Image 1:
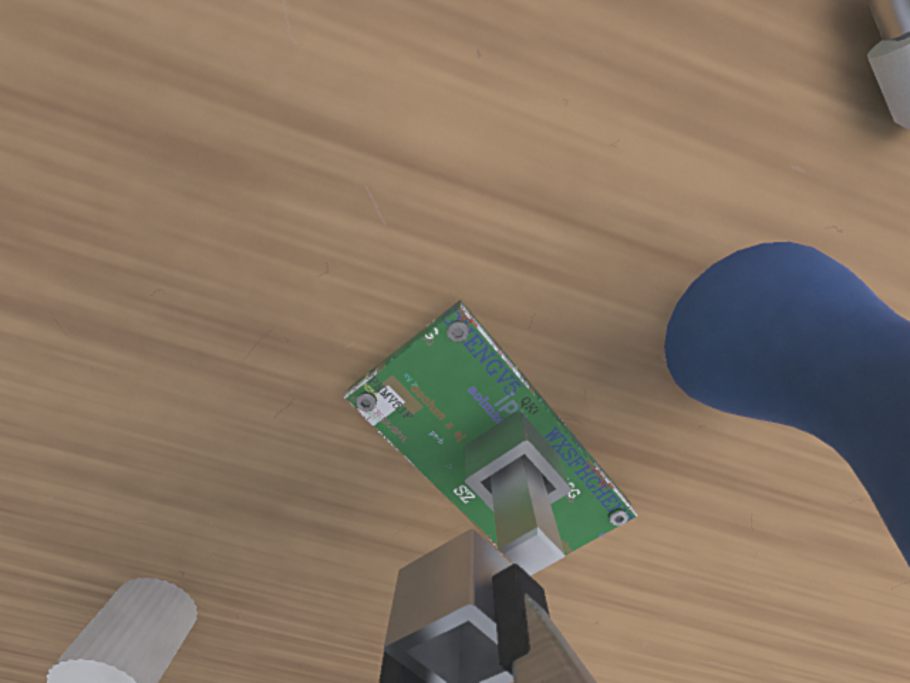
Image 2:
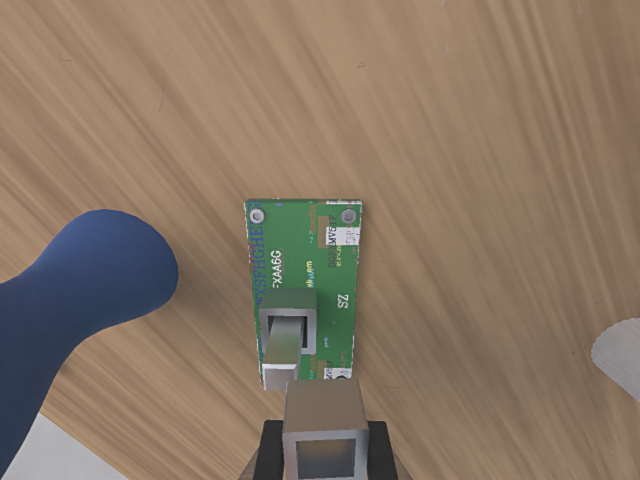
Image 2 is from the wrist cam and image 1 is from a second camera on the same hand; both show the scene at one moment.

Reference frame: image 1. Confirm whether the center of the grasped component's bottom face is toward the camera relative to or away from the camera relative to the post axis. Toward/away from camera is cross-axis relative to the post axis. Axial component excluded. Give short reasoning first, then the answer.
Image 1: leading end at [465, 577], post at [532, 556]
Image 2: leading end at [322, 404], post at [279, 379]
Let g be the gap along the axis, d the offset away from image 1's camera, and s the offset to the right in image 1
s ≈ -16.6 mm
In image 1 it looks 2.4 mm out along the axis: 0.77 g + 0.64 d + 0.06 s = 2.4
In image 2 it looks 5.4 mm out along the axis: 0.75 g - 0.61 d - 0.25 s = 5.4
Solving: g = 3.0 mm, d = 1.7 mm
So: away
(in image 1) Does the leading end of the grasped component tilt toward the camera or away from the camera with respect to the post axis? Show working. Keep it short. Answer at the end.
Leading end at [465, 577]
10 mm back along its center line: [464, 621]
If it were straight, that would be at [466, 620]
The difference has a component of 1.0 px away from the camera
At about 3.19 px/mm, that's 1.0 / 3.19 = 0.3 mm
Its rear end leans asin(0.3 / 10) = 2° that way, so its leading end points toward the camera
So: toward
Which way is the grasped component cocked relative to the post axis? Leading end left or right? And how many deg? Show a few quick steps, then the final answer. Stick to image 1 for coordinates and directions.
Leading end at [465, 577]
10 mm back along its center line: [464, 621]
If it were straight, that would be at [466, 620]
The difference has a component of 1.9 px left
At about 4.6 px/mm, that's 1.9 / 4.6 = 0.4 mm
Its rear end leans asin(0.4 / 10) = 2° that way, so its leading end points right
So: right, 2°
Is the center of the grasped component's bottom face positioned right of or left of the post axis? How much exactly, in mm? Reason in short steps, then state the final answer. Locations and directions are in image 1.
Leading end at [465, 577], post at [532, 556]
Gap along the axis ≈ 3.0 mm
Pushed straight on, it lands at [465, 566]
Its miss has a component of 67.9 px left
Scale that way ≈ 4.08 px/mm
Offset = 67.9 / 4.08 = 16.6 mm
So: left, 16.6 mm
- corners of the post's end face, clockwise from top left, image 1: [503, 553], [537, 534], [561, 558], [527, 577]
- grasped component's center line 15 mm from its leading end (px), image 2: [325, 451]
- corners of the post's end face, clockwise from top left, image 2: [264, 368], [293, 369], [294, 390], [266, 390]
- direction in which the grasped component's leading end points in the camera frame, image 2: [-0.03, -0.35, 0.94]
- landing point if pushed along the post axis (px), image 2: [322, 396]
